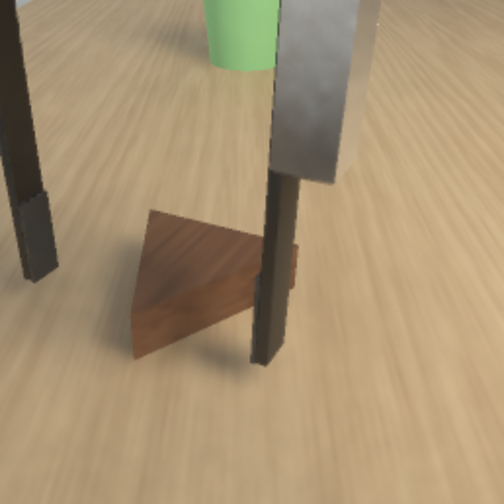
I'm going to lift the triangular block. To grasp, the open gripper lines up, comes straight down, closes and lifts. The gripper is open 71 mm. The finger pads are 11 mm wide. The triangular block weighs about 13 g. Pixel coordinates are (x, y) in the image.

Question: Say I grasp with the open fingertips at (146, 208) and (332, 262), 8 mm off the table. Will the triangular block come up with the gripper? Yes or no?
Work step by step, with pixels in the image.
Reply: Way in: clear.
Between the pads: nothing. They close 2 mm to the side of it.
Answer: No
